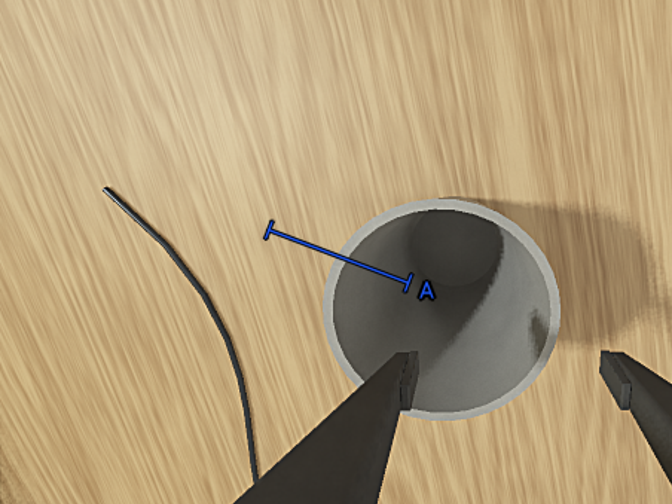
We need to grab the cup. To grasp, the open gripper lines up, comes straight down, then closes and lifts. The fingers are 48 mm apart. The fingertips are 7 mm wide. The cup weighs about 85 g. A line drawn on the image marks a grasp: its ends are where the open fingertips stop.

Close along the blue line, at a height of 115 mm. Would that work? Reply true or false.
false
